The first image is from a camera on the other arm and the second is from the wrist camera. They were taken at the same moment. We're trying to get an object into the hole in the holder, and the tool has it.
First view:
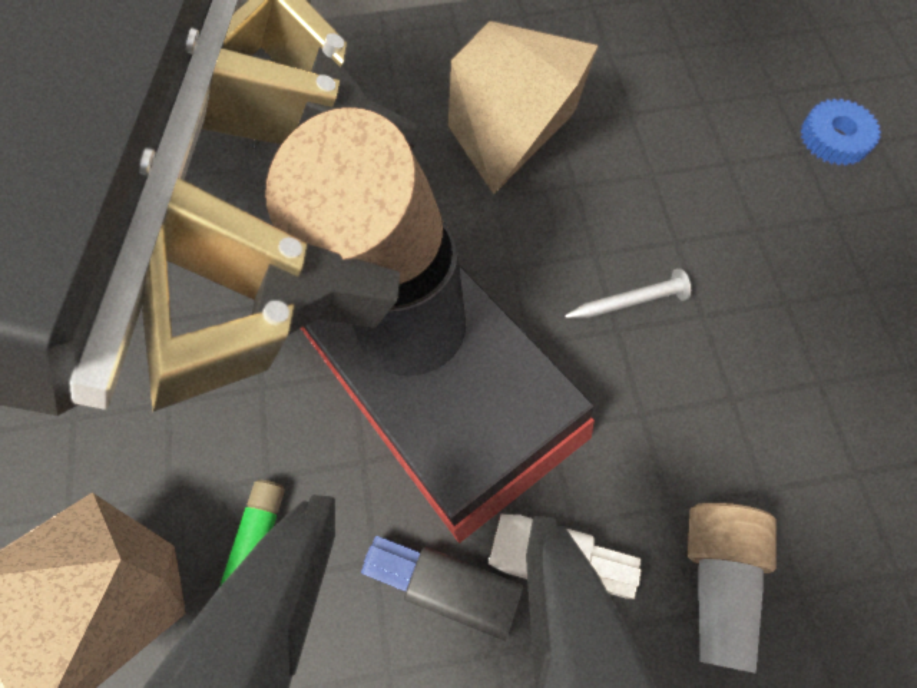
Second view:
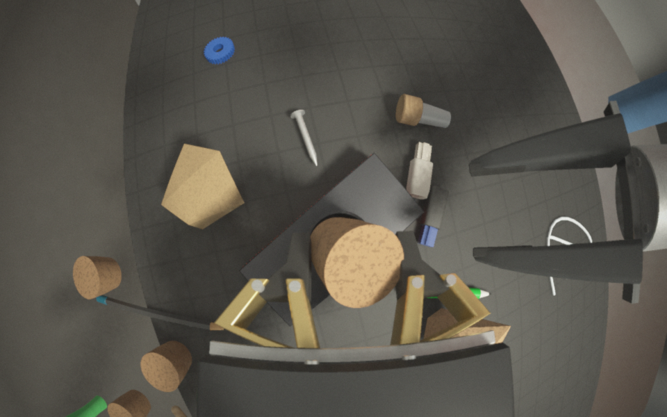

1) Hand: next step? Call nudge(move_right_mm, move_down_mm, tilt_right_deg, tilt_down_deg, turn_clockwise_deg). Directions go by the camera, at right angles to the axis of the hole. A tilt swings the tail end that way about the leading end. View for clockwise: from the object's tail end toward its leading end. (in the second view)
nudge(2.5, 0.4, -19, -9, 0)
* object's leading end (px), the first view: [391, 233]
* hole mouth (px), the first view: [392, 255]
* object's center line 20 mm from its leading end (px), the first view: [363, 206]
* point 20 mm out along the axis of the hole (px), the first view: [380, 208]
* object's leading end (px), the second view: [335, 245]
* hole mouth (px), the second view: [340, 244]
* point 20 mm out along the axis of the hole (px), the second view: [342, 249]
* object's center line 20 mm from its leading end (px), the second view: [351, 257]
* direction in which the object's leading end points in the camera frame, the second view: [-0.34, -0.14, 0.93]
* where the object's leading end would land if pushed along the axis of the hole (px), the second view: [335, 243]
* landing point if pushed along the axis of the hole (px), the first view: [395, 247]
